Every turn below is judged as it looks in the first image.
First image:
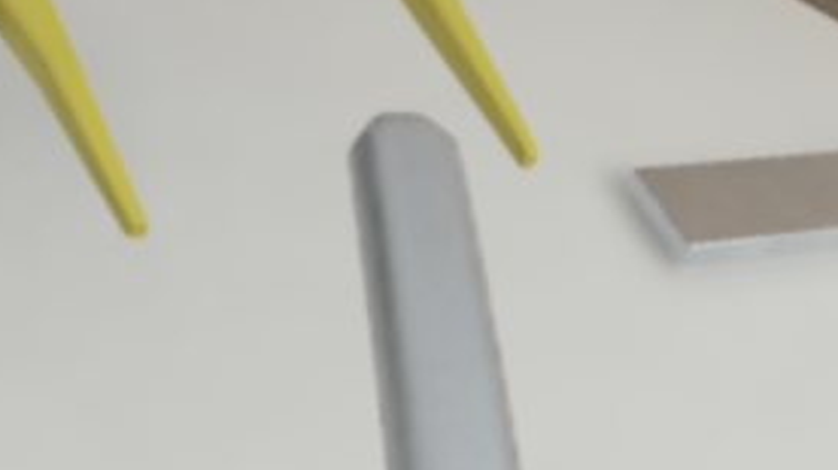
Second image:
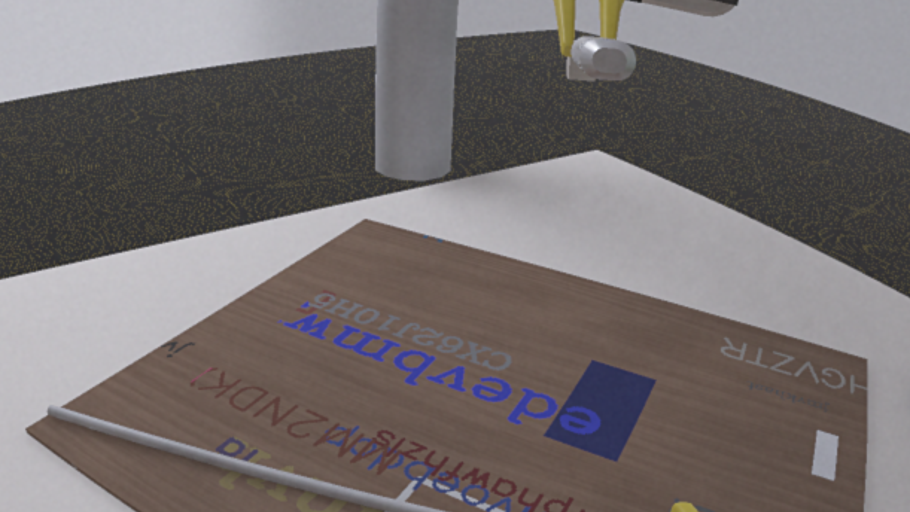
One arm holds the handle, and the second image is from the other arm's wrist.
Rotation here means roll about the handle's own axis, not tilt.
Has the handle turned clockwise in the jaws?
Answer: Yes
